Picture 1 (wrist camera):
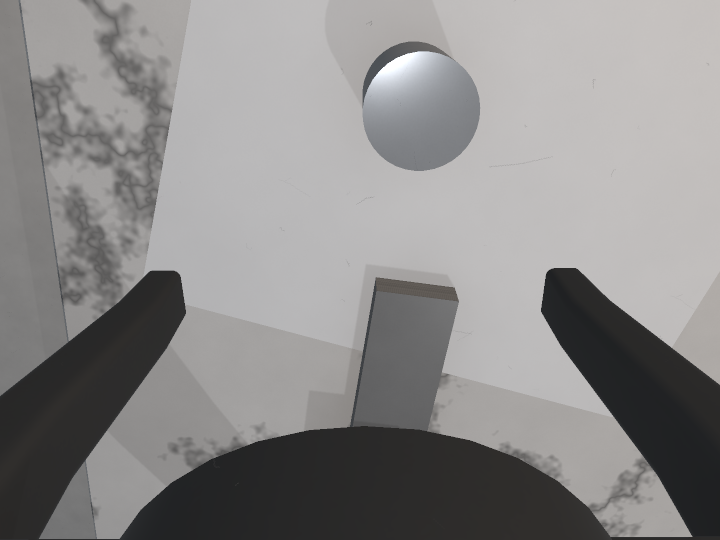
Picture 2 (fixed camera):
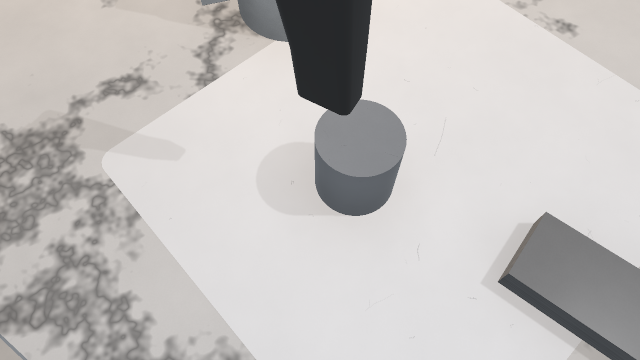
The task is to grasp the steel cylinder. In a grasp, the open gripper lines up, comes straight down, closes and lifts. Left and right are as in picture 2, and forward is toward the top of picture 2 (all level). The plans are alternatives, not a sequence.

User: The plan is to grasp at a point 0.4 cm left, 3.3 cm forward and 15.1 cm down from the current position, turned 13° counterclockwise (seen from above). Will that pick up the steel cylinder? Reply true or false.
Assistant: true

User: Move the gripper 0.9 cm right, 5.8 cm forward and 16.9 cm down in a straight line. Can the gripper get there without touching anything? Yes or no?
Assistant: No

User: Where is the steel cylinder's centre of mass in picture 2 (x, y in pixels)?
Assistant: (357, 159)
